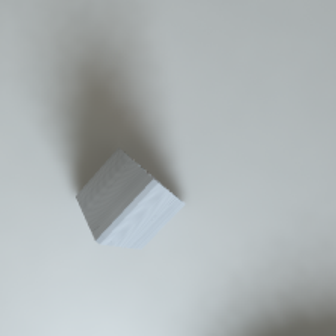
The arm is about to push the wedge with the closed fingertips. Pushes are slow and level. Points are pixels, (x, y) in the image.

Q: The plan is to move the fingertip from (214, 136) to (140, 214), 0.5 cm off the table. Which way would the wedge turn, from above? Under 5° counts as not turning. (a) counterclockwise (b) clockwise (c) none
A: b
